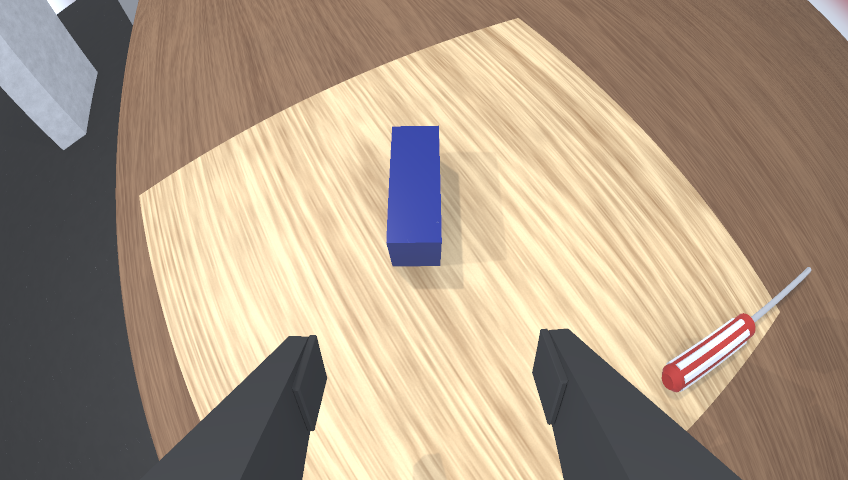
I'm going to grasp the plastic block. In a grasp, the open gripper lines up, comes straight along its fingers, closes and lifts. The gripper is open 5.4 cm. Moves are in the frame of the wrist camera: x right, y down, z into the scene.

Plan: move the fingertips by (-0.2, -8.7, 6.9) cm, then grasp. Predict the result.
The fingers miss it, and close on air.

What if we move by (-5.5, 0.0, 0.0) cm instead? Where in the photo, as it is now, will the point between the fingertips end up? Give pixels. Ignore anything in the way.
(224, 346)

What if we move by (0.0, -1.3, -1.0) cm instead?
(429, 315)

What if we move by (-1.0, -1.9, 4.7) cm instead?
(398, 266)

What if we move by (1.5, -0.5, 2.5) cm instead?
(477, 317)
